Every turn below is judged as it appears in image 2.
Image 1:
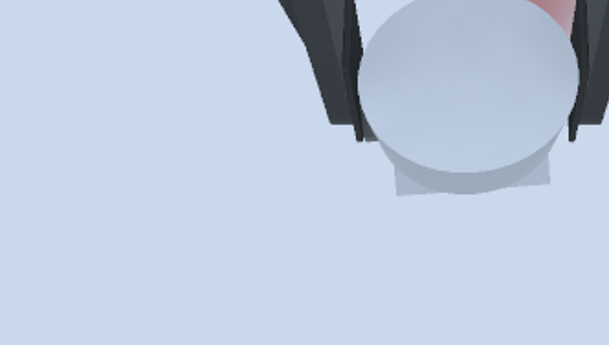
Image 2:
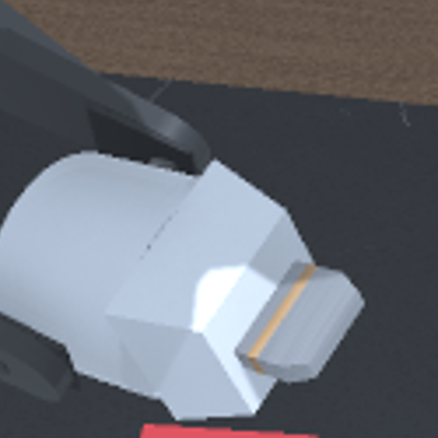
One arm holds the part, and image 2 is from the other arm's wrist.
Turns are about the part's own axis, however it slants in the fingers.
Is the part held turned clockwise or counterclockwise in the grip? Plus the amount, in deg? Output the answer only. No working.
clockwise, 4°

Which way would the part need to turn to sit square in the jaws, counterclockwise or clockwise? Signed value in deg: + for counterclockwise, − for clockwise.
4
